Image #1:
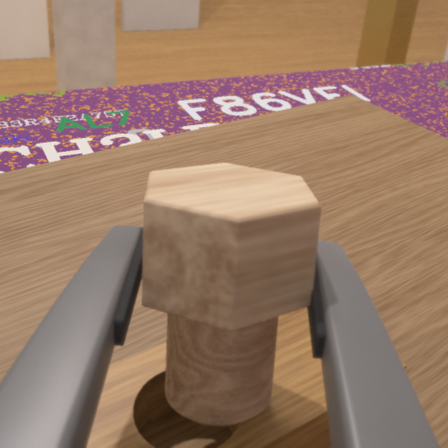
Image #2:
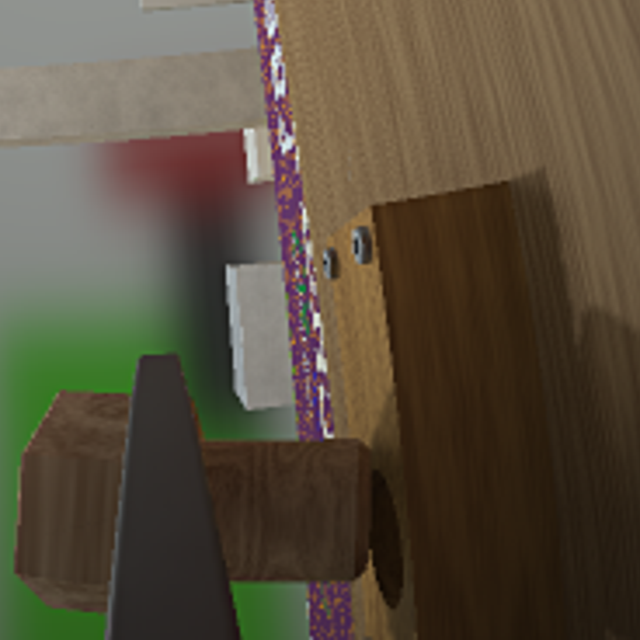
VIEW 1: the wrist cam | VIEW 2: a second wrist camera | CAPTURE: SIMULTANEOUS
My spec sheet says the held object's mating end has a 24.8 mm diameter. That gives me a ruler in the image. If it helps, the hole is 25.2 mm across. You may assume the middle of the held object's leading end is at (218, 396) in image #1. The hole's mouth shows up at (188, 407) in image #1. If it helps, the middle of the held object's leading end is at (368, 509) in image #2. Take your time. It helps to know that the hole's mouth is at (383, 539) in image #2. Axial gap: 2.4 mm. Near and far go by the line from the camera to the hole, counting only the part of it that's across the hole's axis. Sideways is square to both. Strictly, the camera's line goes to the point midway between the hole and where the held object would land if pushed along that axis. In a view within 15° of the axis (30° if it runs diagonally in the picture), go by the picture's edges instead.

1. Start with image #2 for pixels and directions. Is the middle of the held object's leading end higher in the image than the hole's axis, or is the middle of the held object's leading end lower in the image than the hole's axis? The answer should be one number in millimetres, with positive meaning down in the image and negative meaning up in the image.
-5.7
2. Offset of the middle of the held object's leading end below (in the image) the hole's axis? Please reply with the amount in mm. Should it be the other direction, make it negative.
-5.7
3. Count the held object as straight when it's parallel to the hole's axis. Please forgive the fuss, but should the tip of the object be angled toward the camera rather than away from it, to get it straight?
No
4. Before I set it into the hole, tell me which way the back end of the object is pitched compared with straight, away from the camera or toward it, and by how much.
Away from the camera by 9.8°
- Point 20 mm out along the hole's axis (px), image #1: (192, 343)
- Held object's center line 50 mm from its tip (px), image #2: (59, 501)
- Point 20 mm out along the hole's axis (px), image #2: (258, 559)
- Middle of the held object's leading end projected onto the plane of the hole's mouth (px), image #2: (383, 506)
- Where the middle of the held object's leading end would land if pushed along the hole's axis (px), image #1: (217, 403)
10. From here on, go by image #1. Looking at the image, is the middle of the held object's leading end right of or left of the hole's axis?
Right
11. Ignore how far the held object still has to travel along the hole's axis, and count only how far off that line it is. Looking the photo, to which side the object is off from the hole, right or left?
Right
